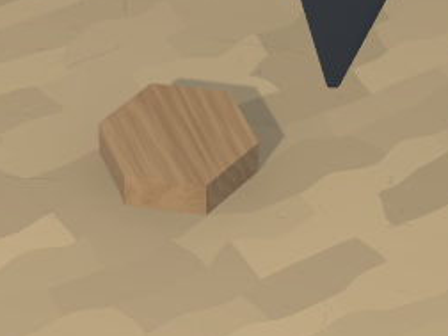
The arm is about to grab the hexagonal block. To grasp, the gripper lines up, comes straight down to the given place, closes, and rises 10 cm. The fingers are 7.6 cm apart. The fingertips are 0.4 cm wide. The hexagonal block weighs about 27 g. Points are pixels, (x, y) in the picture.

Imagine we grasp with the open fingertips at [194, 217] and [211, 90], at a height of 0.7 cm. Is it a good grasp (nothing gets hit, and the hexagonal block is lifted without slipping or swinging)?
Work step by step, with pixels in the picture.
Way in: clear.
The fingers overlap it by 0.9 cm from their tips.
Width at the pads: 5.6 cm
Once gripped, the pads press on it about 5° from head-on.
Weight: about 27 g
Center of mass: [178, 147], 1.0 cm horizontally from the middle of where it's gripped
The pads can hold that.
Answer: Yes
